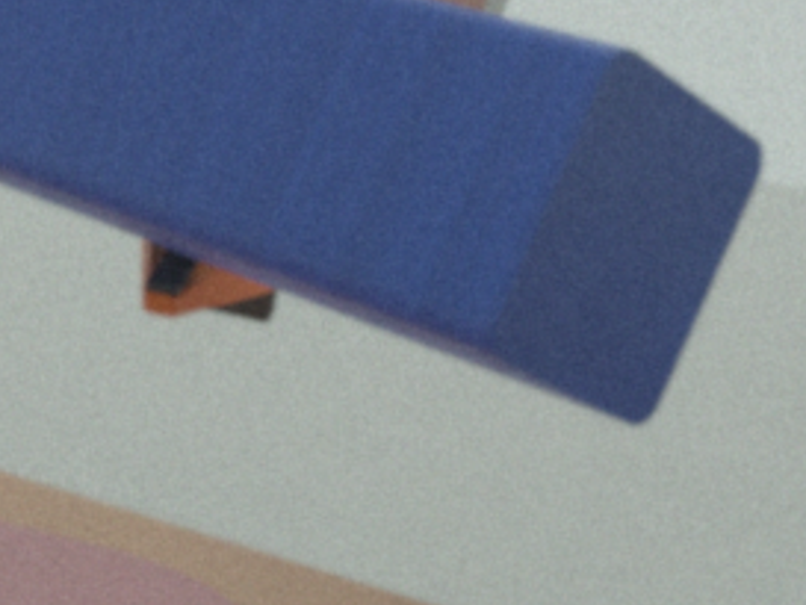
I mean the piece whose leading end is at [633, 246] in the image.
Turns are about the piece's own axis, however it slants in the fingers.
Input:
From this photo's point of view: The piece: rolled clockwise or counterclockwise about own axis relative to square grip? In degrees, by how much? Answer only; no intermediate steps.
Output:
clockwise, 27°
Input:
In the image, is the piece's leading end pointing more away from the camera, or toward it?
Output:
toward
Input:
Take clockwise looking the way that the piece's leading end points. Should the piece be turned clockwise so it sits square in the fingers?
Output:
yes
